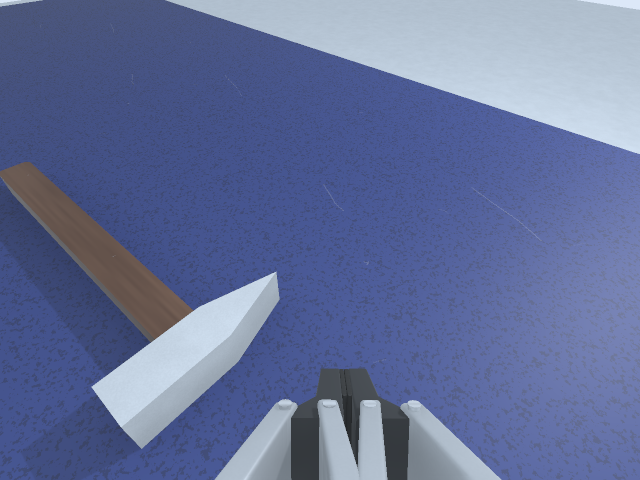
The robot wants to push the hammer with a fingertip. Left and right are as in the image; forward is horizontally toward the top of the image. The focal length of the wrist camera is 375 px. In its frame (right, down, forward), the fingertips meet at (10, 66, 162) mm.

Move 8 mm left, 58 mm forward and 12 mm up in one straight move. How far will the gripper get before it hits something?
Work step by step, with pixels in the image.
Path of the gripper's tip: (343, 393) to (323, 273)
Height above the table: 10 mm to 22 mm
Nothing is in the way.
Answer: All the way
